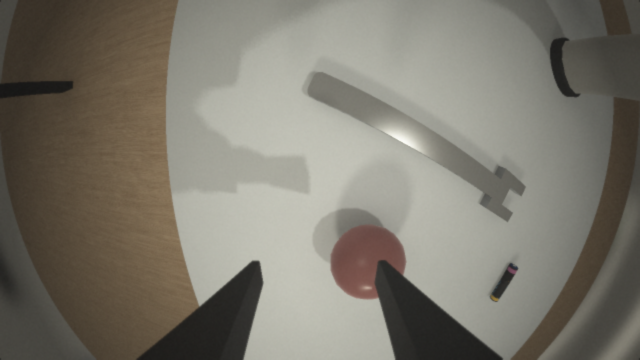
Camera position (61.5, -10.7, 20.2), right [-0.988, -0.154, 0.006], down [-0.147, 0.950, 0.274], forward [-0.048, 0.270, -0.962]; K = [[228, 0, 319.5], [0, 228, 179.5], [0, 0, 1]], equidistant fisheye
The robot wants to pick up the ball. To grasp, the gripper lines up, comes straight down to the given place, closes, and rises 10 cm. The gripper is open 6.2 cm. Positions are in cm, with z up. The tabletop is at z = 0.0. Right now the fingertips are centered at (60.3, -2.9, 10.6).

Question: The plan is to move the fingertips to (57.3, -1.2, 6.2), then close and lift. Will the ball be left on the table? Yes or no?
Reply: Yes

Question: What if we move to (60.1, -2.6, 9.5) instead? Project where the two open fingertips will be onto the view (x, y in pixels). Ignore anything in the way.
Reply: (269, 265) and (374, 264)

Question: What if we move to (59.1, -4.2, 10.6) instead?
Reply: (286, 257) and (404, 253)

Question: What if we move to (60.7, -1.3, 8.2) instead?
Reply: (262, 266) and (356, 267)

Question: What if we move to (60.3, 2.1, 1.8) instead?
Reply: (279, 255) and (342, 255)

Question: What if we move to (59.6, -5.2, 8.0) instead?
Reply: (284, 216) and (387, 215)

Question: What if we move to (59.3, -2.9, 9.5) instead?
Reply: (282, 263) and (387, 261)

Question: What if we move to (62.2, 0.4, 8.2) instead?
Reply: (243, 280) and (330, 284)
